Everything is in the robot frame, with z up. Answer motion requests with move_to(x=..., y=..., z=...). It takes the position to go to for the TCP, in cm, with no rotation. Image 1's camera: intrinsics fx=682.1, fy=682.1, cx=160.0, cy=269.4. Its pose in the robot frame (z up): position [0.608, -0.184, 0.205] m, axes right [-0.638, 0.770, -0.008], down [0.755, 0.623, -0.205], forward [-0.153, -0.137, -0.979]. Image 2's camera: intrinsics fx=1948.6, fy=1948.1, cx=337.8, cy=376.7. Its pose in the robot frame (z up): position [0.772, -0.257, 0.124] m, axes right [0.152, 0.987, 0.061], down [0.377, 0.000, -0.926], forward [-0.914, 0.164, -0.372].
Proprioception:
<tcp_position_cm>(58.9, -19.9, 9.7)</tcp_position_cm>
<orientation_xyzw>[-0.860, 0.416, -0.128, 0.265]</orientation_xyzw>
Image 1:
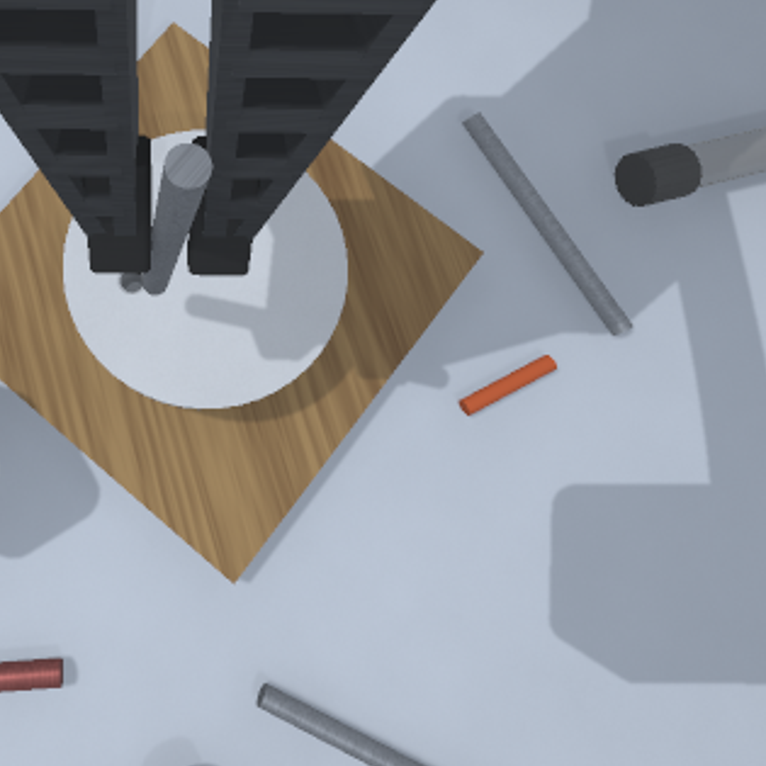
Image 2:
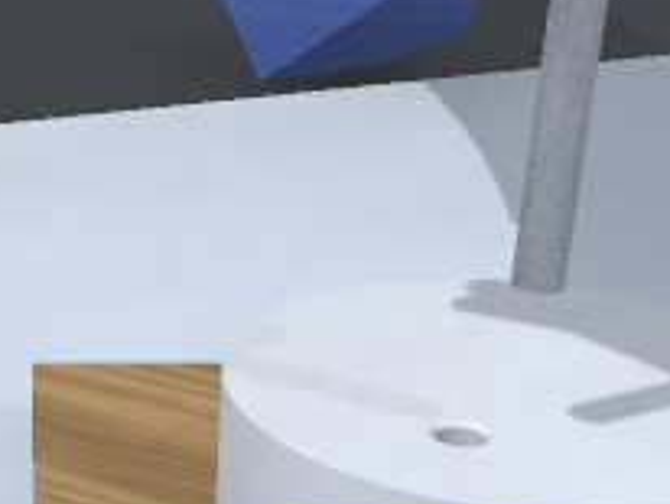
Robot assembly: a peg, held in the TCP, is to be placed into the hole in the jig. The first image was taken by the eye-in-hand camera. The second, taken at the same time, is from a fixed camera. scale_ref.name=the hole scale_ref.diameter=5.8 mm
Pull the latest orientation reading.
[-0.860, 0.416, -0.128, 0.265]

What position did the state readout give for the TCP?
(58.9, -19.9, 9.7)
